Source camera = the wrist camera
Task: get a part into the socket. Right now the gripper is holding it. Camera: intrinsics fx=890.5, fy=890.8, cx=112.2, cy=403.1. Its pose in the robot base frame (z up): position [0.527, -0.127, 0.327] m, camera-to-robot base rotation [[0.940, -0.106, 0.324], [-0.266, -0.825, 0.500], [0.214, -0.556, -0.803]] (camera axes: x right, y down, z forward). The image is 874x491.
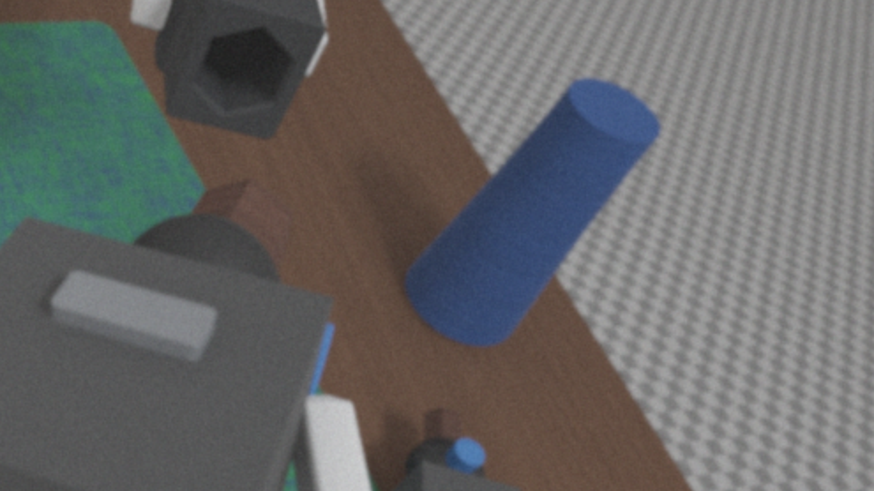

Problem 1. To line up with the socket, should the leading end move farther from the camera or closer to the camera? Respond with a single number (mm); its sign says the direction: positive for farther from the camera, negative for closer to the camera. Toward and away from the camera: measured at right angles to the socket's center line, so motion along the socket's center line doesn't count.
-0.3

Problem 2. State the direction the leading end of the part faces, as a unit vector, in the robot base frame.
[0.64, 0.77, -0.08]

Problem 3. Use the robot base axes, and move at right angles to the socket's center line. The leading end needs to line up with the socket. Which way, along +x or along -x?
+x

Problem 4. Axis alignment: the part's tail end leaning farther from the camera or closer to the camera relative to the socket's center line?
Closer

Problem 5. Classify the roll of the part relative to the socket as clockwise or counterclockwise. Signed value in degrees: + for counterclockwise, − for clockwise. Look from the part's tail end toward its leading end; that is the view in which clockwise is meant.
15

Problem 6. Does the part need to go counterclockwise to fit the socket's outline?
No

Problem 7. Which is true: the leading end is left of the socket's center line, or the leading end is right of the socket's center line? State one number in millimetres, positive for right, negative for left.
-3.0

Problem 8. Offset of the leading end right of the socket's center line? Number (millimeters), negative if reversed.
-3.0

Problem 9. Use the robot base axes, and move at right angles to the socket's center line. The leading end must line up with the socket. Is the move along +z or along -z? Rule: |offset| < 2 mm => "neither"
neither

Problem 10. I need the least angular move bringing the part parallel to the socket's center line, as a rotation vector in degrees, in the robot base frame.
[3, 0, 24]

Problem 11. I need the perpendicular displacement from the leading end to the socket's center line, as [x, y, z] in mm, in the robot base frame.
[2.5, -0.7, 1.6]

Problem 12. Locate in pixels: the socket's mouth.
(243, 73)

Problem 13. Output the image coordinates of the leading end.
(246, 221)

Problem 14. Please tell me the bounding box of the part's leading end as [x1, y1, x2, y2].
[203, 179, 291, 260]

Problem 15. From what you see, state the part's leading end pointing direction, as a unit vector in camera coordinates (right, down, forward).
[0.38, -0.66, 0.65]

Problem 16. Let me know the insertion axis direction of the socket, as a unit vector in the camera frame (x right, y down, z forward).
[0.00, -0.80, 0.60]

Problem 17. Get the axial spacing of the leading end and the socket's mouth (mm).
38.3 mm

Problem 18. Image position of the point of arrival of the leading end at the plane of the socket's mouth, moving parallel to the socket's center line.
(226, 78)

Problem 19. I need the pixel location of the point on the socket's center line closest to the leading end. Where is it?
(265, 216)
